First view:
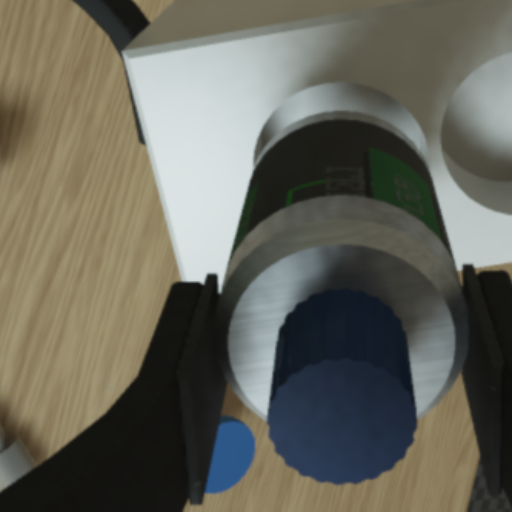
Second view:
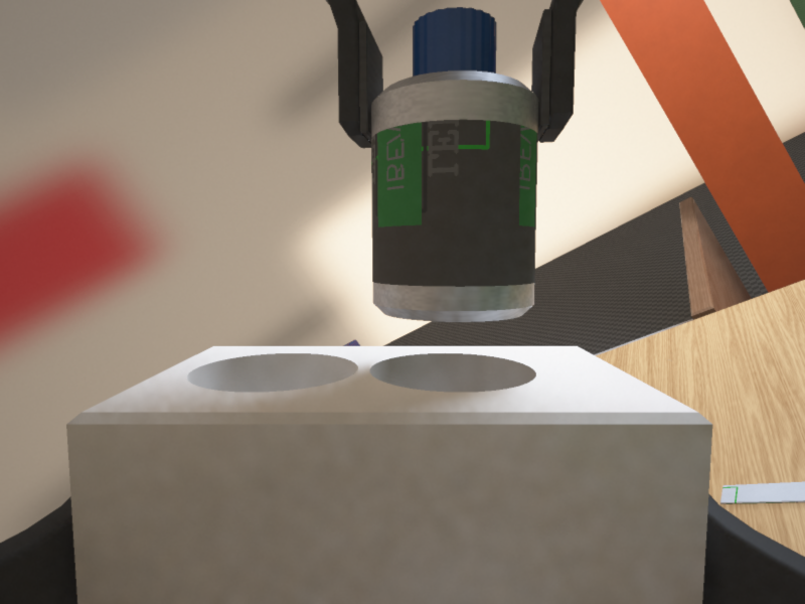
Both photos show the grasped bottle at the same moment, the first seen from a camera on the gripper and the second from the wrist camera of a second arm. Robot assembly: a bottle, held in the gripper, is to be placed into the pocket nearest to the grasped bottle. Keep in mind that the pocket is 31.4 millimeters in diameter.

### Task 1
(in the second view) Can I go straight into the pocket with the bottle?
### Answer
Yes. It's lined up and straight, so slide it straight in.
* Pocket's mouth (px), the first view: (341, 166)
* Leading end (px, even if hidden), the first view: (341, 192)
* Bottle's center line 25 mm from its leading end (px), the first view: (341, 276)
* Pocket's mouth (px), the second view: (451, 369)
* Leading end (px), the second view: (452, 312)
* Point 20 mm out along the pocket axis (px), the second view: (452, 264)
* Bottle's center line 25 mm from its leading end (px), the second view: (453, 177)
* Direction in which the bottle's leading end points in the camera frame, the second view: [0.00, 1.00, 0.09]
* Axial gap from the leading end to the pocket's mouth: 11.0 mm
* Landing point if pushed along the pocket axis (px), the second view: (451, 369)
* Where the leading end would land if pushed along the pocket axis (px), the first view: (341, 165)
